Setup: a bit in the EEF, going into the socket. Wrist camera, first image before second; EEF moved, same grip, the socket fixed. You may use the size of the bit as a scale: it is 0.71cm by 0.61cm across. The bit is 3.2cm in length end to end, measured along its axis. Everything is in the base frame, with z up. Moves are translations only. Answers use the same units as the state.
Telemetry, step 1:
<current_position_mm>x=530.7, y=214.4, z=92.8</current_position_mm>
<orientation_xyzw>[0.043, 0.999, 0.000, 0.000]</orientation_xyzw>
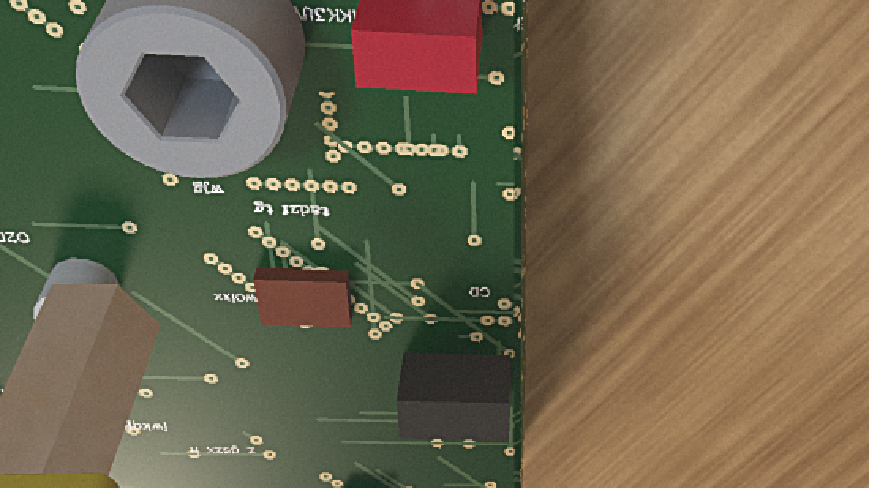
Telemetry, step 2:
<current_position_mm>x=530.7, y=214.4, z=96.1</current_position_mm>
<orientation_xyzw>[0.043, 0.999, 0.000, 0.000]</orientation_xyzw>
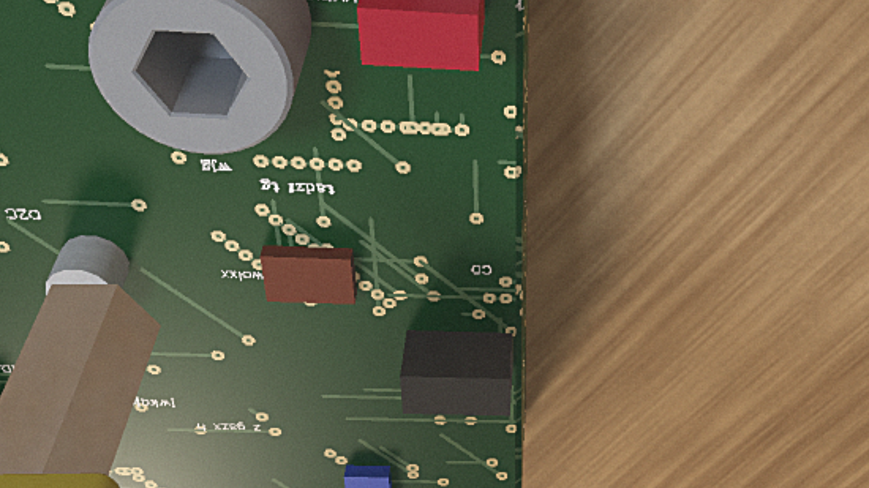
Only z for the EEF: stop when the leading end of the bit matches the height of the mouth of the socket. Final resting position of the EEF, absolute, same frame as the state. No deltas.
x=530.7, y=214.4, z=68.2
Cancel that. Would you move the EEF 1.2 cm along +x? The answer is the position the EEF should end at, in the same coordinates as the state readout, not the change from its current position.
x=542.7, y=214.4, z=96.1
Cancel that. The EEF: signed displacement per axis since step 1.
x=0.0, y=0.0, z=3.3
